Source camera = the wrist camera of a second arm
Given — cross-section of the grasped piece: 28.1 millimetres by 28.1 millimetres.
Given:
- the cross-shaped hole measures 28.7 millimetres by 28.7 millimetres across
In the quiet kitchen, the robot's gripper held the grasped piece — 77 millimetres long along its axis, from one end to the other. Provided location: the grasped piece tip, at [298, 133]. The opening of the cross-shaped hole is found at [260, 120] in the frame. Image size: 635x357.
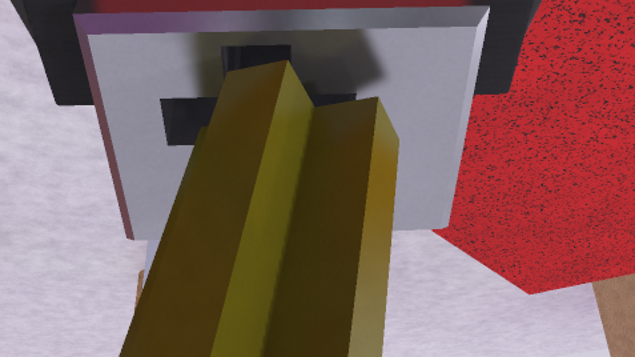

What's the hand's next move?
Tilt the grasped piece's rear end 11 deg to the right and 4 deg nearer to the camera, pivoting on its leading end. Twist it 23 deg clockwise, as seen from its rear end. Move the grasped piece 5.6 mm to the left and 0.9 mm further from the camera. Then guide it straight in.
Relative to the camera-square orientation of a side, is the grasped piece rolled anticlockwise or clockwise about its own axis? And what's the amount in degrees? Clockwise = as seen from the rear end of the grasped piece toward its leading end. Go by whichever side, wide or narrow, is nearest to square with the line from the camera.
Anticlockwise, 32 deg
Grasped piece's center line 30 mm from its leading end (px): [254, 332]
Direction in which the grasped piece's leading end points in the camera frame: [0.14, -0.65, 0.75]
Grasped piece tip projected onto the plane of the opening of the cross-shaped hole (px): [297, 115]
